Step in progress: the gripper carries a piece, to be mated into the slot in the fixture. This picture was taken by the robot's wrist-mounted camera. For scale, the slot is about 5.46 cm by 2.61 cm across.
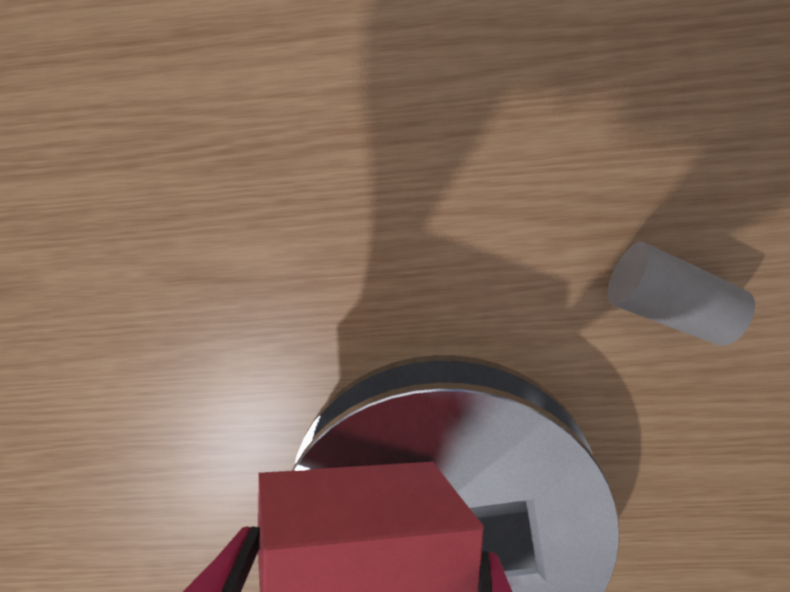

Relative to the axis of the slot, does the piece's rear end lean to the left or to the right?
right
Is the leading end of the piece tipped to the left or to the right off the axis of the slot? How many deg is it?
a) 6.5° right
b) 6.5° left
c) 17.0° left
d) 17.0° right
c
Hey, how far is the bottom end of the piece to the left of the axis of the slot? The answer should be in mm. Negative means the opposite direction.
29
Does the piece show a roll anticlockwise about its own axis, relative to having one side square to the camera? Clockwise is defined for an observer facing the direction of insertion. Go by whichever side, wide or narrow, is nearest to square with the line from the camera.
no
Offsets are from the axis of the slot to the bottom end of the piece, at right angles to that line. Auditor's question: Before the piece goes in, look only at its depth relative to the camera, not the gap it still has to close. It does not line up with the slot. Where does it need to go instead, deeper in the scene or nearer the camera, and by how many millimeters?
Deeper in the scene, 24 mm
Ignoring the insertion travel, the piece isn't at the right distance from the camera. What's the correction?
Move it farther from the camera.
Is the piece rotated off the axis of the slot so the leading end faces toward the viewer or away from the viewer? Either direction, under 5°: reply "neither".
away
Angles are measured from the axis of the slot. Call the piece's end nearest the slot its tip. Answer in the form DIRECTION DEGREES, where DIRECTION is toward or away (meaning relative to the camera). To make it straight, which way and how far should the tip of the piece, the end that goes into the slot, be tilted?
toward 9.9
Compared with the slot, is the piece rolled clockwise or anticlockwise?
clockwise
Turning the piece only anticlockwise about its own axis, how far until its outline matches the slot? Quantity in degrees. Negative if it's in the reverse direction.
14.9
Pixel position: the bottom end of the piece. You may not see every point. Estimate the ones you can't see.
(347,500)
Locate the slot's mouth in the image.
(443,554)
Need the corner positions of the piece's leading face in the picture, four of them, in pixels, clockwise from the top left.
(260,473), (430,462), (426,524), (259,540)
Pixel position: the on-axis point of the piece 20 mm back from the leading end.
(362,538)
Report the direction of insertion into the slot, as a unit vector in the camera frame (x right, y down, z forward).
[0.05, -0.29, 0.96]
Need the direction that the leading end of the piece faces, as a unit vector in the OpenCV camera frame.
[-0.26, -0.13, 0.96]
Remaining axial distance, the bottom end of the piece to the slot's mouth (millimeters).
10 mm
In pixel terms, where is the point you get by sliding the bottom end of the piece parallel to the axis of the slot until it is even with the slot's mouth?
(351,479)
